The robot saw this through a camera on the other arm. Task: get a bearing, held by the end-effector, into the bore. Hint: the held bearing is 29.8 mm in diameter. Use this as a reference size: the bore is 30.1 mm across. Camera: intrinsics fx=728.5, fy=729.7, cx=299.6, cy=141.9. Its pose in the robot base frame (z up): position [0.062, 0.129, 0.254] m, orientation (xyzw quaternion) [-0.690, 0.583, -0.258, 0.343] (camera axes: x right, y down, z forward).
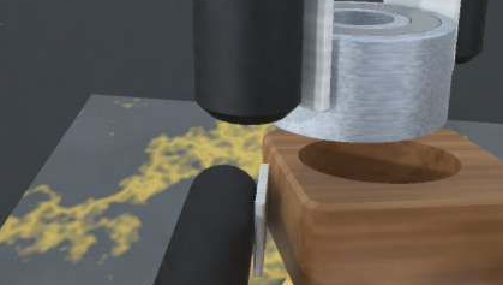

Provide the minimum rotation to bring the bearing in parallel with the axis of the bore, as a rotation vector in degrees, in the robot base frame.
[0, 5, 0]
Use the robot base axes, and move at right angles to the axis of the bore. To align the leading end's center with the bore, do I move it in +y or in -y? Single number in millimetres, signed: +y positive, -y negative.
-4
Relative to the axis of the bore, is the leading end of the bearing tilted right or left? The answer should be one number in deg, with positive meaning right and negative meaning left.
0
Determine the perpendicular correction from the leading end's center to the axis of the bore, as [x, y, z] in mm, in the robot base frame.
[15.0, -3.6, -6.8]
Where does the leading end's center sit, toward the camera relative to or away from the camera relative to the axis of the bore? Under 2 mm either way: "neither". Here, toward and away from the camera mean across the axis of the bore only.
toward
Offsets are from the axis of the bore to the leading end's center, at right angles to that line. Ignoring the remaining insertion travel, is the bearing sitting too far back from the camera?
No.
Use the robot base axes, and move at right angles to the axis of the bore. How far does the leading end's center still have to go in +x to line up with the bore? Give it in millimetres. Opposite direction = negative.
+15
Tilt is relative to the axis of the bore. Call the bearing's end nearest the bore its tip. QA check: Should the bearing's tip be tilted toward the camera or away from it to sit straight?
The tip should be tilted 5° toward the camera.
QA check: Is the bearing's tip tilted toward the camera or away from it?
The tip is tilted 5° away from the camera.
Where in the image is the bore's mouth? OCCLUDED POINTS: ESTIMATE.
(378, 157)
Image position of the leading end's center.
(352, 109)
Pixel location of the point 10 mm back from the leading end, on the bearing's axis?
(356, 48)
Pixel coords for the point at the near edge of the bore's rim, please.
(378, 183)
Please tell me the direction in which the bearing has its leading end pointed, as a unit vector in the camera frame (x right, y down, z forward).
[-0.03, 0.94, 0.35]
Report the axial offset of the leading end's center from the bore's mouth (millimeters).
12
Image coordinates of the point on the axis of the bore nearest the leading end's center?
(383, 92)
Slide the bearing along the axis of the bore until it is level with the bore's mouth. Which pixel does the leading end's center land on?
(348, 183)
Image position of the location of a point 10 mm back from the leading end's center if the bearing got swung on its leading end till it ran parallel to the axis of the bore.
(356, 47)
